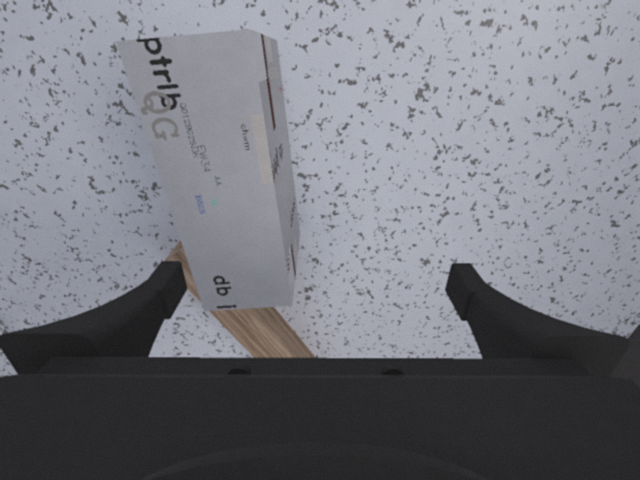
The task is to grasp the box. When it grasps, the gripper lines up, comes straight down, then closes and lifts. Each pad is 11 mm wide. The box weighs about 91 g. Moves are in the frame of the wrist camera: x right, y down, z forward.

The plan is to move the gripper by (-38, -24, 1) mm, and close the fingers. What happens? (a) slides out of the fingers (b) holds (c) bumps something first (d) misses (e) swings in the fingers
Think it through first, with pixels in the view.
Open fingertips: (85, 211) and (347, 213)
Their height above the table: 82 mm
Way in: clear.
Between the pads: nothing. They close 7 mm short of it.
Answer: d
